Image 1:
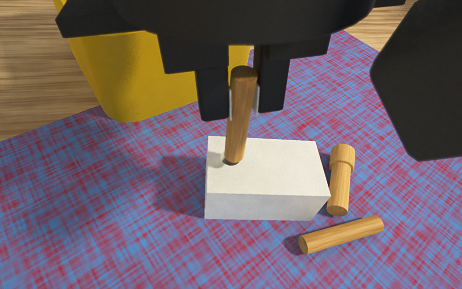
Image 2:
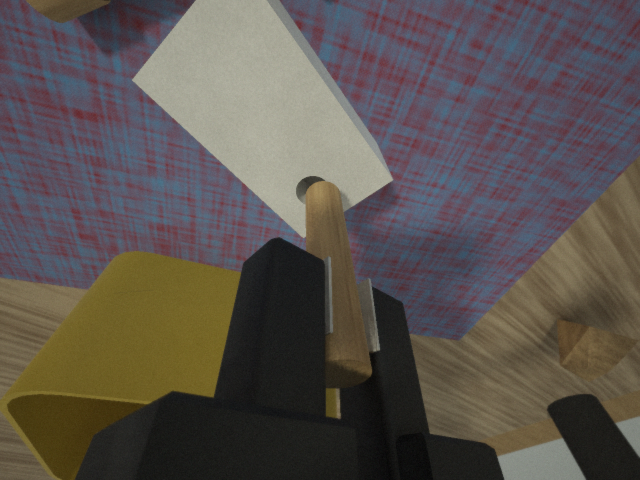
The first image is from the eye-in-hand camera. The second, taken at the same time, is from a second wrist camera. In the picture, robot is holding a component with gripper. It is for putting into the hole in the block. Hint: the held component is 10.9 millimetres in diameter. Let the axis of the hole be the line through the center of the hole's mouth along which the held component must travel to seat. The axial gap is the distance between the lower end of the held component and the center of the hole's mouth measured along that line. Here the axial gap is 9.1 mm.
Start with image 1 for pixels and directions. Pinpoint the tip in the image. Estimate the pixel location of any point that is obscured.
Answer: (234, 154)
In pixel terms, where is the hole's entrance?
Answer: (230, 157)
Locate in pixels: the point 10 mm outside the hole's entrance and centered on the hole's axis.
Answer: (232, 146)
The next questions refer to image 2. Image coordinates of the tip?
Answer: (323, 196)
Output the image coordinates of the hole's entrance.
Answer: (313, 191)
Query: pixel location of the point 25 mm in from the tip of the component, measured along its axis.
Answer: (328, 253)
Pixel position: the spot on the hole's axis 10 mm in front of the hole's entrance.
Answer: (312, 207)
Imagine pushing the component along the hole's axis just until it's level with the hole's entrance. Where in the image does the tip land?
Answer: (322, 182)
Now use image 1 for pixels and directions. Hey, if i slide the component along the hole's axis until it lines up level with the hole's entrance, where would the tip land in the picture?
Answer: (232, 164)
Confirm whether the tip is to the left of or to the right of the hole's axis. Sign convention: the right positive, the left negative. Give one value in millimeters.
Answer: 2
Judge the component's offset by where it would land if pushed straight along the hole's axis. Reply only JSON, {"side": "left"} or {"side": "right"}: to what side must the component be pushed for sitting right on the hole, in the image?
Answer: {"side": "left"}
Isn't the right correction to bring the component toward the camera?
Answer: No
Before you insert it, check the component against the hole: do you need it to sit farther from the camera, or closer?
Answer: Farther
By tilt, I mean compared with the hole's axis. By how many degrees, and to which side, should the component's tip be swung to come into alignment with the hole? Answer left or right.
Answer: 3 degrees, left
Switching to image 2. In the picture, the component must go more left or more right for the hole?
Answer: More left
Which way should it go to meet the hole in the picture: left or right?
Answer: Left
